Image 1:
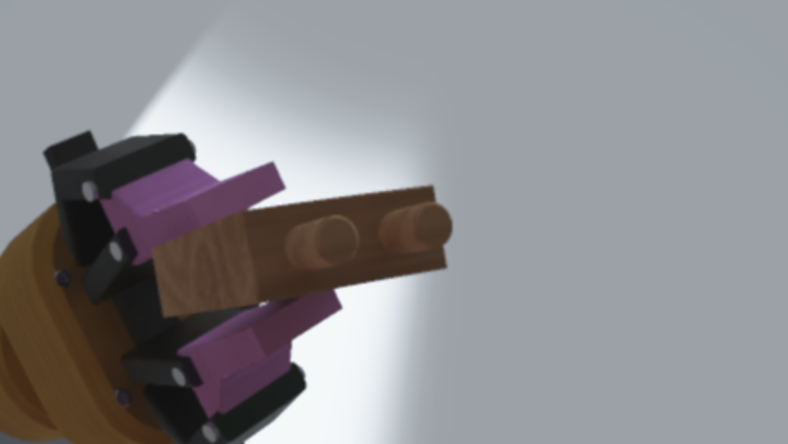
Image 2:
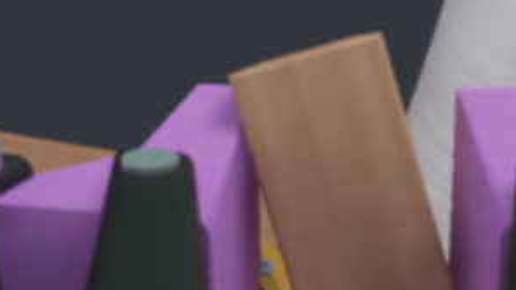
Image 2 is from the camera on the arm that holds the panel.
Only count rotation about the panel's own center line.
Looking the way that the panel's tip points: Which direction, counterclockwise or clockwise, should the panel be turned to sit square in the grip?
Clockwise
